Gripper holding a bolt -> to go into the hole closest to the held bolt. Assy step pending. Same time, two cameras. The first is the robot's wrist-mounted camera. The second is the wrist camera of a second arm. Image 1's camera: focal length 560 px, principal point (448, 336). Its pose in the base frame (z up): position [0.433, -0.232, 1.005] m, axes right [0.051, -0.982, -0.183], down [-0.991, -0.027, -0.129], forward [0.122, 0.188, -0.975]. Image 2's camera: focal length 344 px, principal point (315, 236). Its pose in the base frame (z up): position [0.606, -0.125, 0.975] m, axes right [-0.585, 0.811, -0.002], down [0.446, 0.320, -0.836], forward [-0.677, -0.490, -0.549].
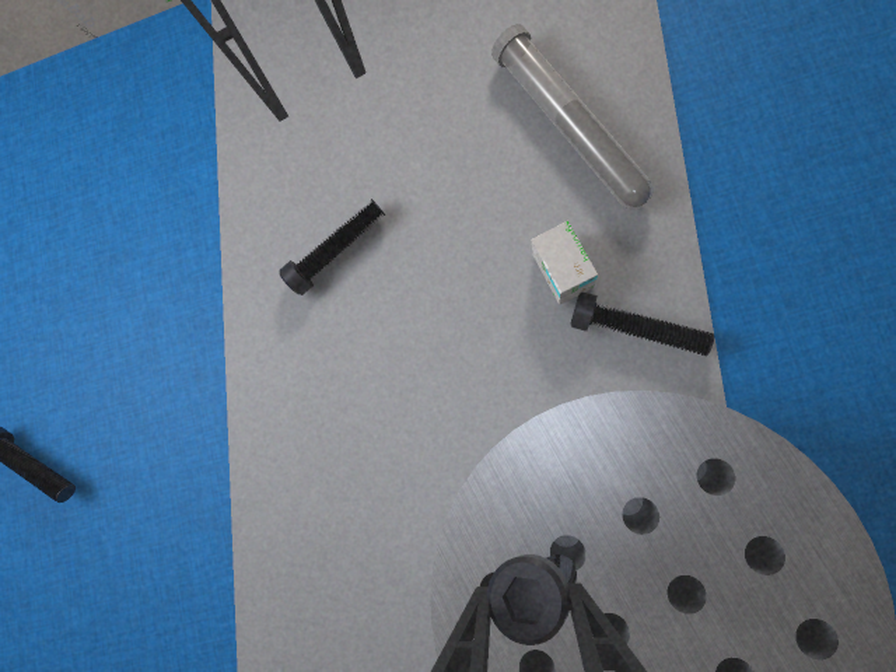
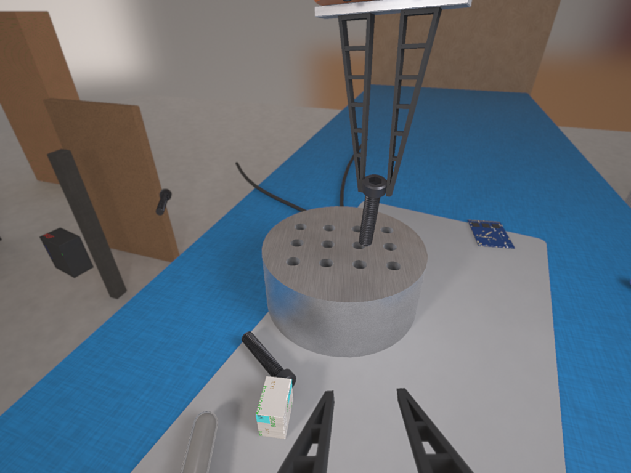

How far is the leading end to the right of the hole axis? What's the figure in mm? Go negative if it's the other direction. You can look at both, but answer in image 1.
-3.4

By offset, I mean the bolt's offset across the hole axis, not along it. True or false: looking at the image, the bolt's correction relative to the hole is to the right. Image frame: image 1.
True

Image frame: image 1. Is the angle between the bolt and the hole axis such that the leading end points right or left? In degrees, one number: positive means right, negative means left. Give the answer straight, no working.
7

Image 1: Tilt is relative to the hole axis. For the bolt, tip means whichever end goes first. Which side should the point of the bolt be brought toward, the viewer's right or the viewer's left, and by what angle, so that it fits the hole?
The viewer's left, 7°

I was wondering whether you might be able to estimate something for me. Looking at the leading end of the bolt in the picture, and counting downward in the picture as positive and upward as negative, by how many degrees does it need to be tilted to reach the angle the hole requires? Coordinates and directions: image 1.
-10°

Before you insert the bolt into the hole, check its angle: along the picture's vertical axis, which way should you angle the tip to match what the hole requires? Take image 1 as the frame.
Up
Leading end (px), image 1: (559, 572)
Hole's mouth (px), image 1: (567, 553)
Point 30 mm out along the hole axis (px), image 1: (570, 576)
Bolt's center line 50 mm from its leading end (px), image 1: (535, 592)
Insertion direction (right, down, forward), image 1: [0.18, 0.13, 0.97]
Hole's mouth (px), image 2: (359, 264)
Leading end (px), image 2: (365, 242)
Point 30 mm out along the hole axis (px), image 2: (362, 237)
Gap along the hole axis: 25.8 mm
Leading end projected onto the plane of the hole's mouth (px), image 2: (363, 265)
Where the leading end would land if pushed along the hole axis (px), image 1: (558, 553)

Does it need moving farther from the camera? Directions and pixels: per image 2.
Yes.

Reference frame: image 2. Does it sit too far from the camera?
No.
